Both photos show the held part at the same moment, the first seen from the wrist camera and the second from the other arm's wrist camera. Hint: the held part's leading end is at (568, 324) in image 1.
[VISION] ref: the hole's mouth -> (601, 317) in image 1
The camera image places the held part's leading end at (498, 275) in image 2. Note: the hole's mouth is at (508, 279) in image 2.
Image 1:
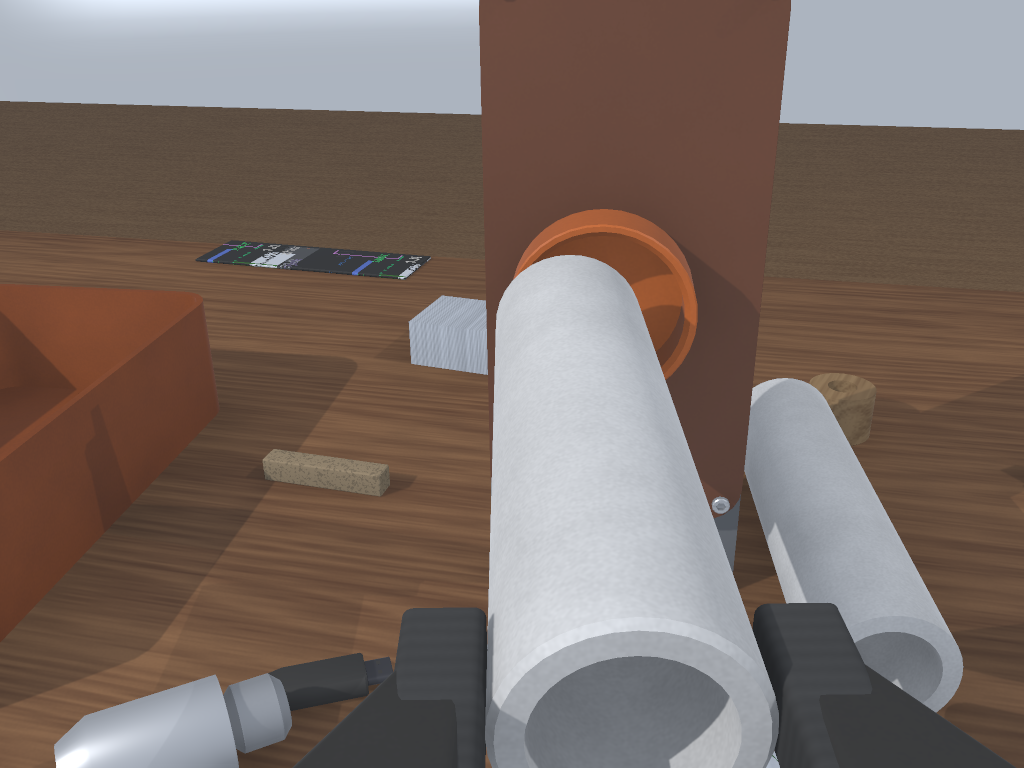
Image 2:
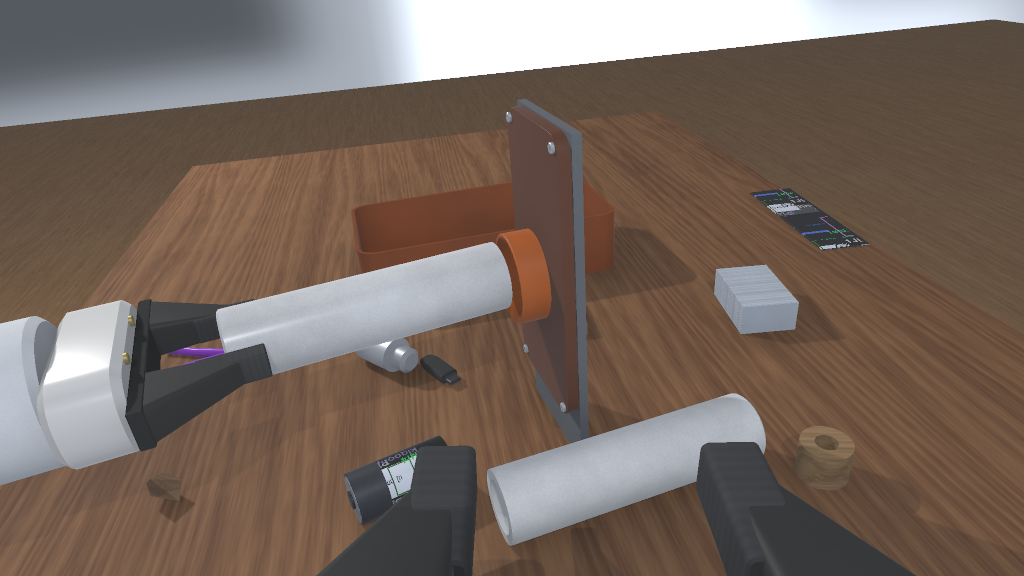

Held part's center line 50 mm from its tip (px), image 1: (583, 419)
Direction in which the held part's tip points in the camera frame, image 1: [0.00, -0.43, 0.91]
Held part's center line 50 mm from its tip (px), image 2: (404, 300)
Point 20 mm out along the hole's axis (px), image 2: (470, 287)
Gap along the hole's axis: 3 mm
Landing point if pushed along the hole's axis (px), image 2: (504, 274)
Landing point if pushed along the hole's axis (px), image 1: (568, 319)
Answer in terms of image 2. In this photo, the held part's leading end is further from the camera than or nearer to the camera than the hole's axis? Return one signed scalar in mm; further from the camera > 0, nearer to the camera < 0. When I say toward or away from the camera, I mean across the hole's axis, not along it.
7
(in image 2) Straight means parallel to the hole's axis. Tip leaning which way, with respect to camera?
Away from the camera.
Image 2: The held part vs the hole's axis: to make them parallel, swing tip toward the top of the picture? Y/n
No
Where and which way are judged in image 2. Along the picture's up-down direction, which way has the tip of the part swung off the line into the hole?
Upward
